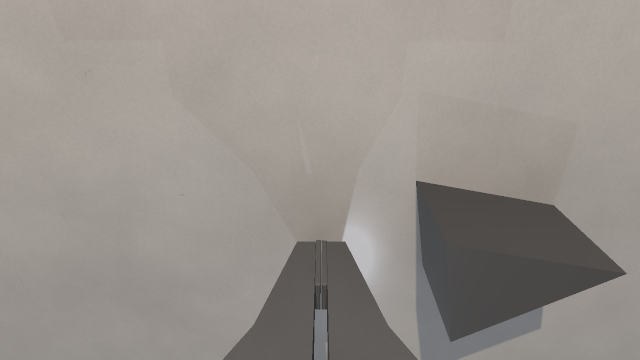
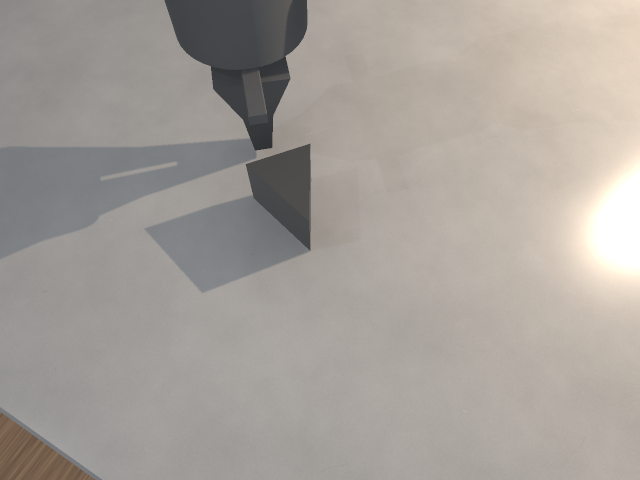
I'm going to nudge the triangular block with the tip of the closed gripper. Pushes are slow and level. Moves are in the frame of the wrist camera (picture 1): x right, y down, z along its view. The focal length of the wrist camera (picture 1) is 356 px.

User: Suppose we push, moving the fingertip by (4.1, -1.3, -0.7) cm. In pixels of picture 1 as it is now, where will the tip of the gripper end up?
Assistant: (443, 217)

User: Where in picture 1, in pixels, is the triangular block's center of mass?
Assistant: (481, 249)

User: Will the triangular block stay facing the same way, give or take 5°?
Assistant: No
